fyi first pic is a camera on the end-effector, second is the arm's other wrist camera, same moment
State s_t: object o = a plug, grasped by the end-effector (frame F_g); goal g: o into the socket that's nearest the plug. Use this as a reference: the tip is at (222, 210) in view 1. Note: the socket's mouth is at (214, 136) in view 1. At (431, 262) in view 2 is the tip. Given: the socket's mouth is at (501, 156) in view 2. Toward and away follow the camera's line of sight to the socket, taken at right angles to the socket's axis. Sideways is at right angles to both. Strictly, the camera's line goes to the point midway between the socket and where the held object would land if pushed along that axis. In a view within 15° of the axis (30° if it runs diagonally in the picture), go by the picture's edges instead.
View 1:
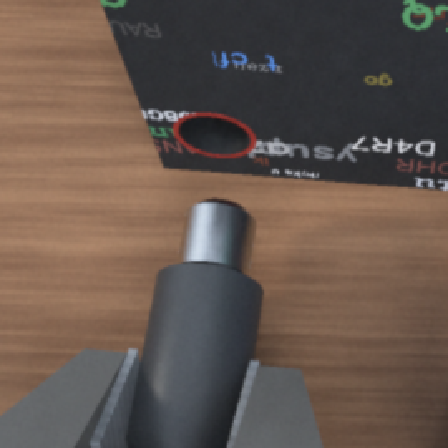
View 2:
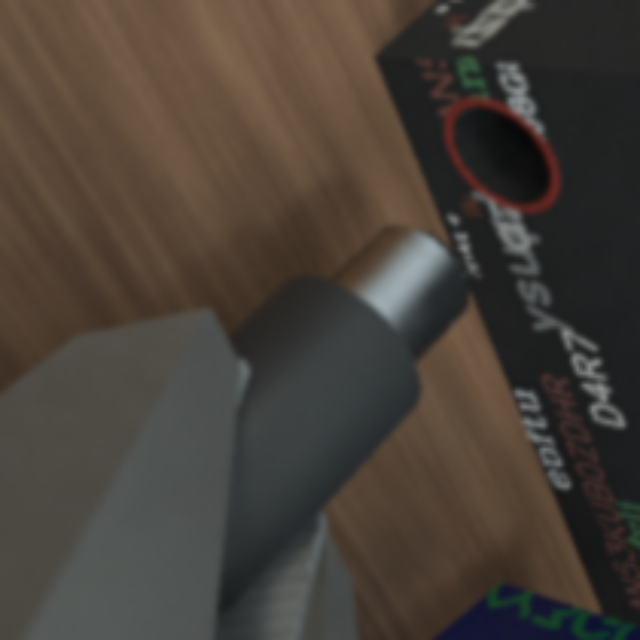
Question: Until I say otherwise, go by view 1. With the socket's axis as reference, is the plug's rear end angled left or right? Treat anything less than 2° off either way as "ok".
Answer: ok

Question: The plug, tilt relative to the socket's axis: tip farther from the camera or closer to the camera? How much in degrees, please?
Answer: 0.0°

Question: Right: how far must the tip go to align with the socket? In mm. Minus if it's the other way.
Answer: -3

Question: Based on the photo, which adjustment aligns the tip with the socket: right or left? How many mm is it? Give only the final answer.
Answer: Left, 3 mm

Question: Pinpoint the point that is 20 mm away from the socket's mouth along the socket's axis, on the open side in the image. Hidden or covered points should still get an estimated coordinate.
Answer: (197, 238)

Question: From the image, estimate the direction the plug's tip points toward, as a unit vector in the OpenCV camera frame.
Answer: [0.10, -0.93, 0.35]

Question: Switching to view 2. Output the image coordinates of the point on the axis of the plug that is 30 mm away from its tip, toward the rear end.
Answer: (242, 455)

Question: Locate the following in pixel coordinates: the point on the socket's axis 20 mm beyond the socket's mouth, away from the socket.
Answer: (388, 270)

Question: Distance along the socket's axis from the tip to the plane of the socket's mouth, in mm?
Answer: 14 mm

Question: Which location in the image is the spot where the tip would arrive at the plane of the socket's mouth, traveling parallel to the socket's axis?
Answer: (509, 182)

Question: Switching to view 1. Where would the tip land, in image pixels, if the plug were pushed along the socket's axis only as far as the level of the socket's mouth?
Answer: (234, 138)

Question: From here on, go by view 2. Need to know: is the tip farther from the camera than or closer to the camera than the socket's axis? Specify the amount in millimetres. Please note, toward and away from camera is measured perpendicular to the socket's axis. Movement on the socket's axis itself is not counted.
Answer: Farther, 2 mm

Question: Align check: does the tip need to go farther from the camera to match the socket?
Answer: No
